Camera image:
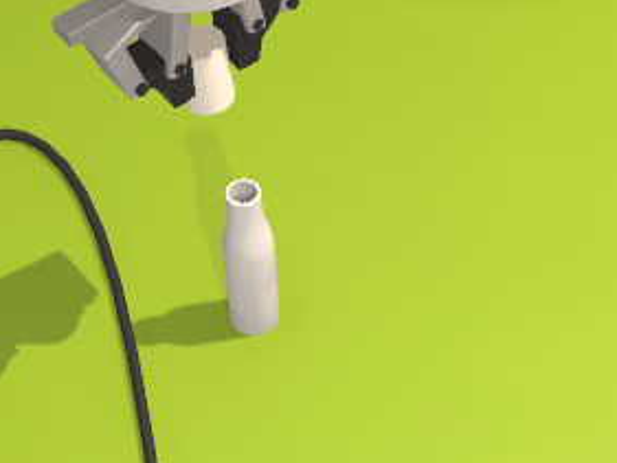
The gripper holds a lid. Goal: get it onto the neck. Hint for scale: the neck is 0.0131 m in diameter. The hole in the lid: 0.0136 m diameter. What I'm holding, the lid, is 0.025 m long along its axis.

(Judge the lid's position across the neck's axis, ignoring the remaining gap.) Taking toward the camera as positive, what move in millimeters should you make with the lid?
9.5 mm
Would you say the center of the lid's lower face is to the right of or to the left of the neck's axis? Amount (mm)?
left, 8.4 mm
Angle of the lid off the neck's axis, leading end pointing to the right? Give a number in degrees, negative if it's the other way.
4
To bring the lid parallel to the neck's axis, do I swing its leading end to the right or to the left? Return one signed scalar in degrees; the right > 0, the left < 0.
-4
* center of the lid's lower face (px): (209, 97)
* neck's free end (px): (242, 192)
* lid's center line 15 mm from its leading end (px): (202, 64)
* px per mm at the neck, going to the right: 2.7
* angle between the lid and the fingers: 7°
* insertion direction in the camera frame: [0.05, 0.56, 0.83]
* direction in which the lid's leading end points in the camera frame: [0.13, 0.63, 0.77]
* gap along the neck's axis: 40.5 mm
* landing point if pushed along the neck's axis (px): (217, 175)
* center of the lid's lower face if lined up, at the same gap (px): (235, 115)
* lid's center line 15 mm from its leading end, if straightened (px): (205, 67)
